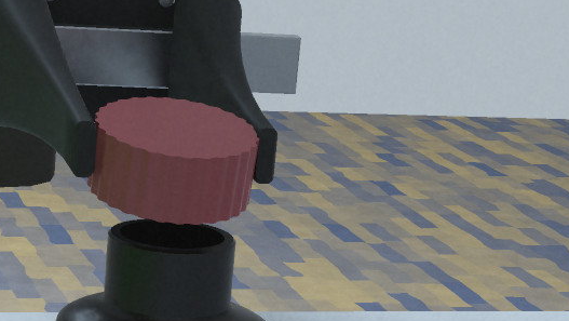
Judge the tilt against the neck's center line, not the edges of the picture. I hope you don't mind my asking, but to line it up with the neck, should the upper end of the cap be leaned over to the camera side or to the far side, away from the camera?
Far side

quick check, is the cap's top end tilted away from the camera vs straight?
no

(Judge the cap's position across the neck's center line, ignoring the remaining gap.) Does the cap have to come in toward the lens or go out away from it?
out

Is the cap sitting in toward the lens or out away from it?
in

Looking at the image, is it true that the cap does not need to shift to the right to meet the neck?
No

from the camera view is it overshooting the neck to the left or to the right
to the left

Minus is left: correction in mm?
2 mm

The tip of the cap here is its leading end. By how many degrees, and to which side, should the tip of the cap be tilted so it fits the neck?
3.6° to the right

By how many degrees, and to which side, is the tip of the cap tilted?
3.6° to the left

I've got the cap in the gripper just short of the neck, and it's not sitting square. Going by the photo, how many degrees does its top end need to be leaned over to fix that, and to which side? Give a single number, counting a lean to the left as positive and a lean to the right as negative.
3.6°
